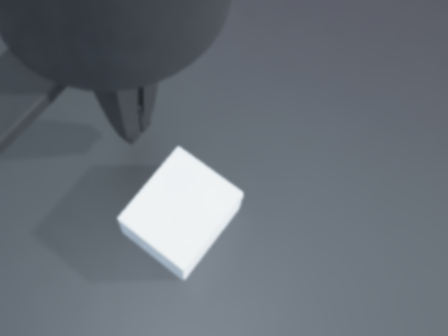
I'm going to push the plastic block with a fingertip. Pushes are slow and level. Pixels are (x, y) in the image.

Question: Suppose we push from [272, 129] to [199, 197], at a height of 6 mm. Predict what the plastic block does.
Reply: It slides along with almost no turn.
